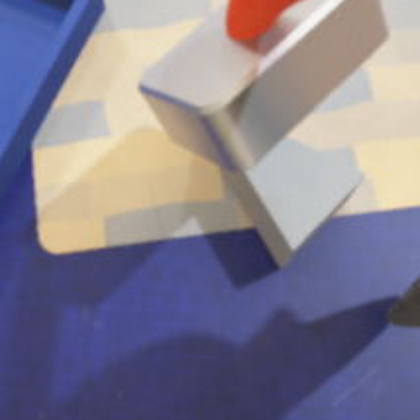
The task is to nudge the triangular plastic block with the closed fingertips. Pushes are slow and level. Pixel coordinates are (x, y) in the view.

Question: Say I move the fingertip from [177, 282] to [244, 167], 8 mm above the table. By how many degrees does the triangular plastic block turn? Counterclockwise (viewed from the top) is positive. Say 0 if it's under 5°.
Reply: -36
